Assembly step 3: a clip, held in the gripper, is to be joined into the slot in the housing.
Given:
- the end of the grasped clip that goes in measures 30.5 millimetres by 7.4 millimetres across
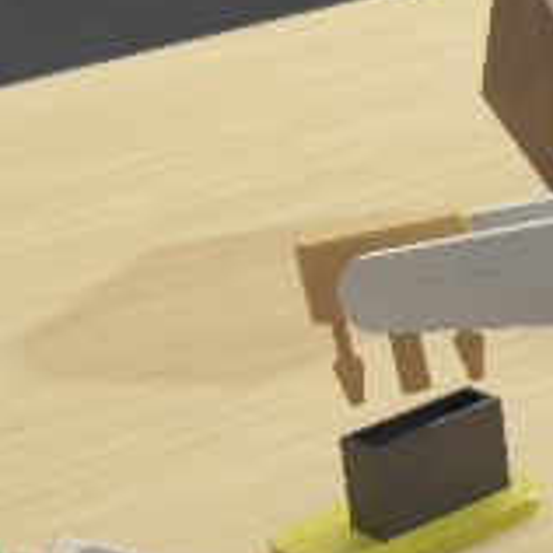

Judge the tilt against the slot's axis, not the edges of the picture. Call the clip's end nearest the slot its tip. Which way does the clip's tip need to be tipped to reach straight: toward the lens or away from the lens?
Away from the lens, by 7°.

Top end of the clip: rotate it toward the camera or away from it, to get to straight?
Toward

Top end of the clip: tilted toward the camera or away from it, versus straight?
Away

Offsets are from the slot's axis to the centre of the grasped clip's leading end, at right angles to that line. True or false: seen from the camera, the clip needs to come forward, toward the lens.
True

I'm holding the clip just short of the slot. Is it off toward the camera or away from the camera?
It's off away from the camera.

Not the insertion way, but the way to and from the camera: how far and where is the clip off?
3 mm too far from the camera

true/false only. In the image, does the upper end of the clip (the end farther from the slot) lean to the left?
true

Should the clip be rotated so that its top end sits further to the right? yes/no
yes
